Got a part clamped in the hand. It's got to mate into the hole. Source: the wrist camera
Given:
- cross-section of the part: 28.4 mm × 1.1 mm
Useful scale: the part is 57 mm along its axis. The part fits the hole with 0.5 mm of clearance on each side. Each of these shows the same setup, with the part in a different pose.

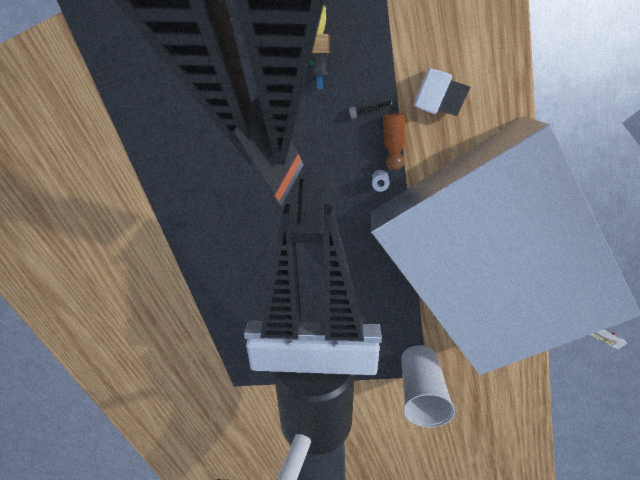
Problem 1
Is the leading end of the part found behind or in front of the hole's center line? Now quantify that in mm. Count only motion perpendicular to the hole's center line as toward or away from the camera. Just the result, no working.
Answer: 6 mm behind
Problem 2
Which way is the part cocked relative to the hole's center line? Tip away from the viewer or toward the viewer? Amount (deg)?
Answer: 7° toward
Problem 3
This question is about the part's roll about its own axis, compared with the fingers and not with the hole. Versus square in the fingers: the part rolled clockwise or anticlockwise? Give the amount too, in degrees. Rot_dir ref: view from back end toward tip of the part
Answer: 23° clockwise
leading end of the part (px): (291, 184)
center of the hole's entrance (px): (299, 200)
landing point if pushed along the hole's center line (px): (293, 192)

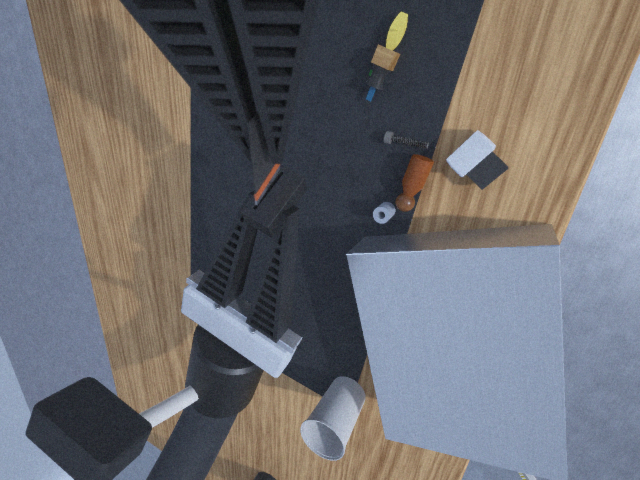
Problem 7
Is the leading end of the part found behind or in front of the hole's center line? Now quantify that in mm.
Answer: 4 mm in front
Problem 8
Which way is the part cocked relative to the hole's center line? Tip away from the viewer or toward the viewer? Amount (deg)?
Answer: 6° toward
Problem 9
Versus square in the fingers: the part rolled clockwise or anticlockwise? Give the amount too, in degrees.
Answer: 20° clockwise
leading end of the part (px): (268, 186)
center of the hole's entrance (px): (268, 189)
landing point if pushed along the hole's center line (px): (270, 194)

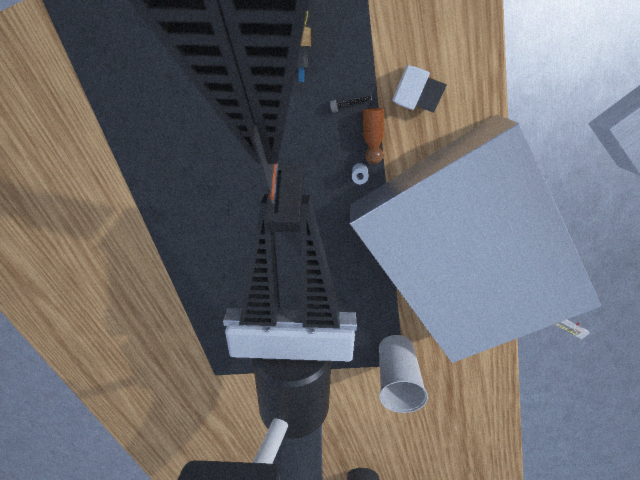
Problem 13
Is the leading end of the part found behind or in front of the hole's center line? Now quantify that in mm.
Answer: 0 mm
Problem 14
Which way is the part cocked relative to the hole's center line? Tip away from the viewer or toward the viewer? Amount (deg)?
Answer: 0°
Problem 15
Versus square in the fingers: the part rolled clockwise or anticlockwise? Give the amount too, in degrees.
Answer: 0°
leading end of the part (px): (275, 180)
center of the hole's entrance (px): (277, 190)
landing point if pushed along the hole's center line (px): (277, 190)

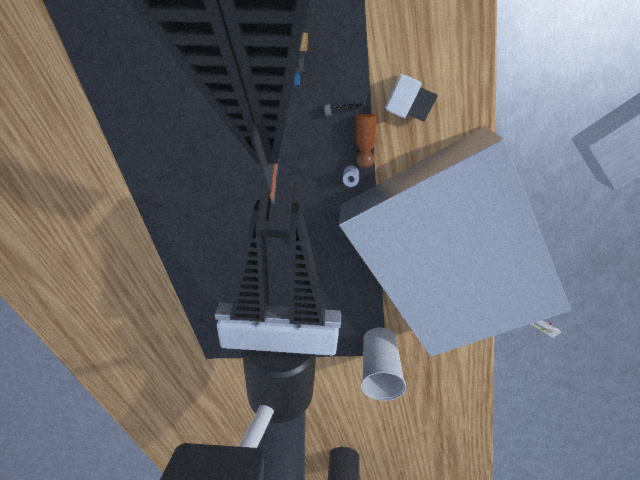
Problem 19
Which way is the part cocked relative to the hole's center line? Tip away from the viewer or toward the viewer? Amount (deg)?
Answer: 4° toward
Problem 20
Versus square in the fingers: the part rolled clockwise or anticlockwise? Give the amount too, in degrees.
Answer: 0°
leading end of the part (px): (275, 180)
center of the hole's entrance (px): (269, 198)
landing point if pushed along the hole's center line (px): (279, 197)
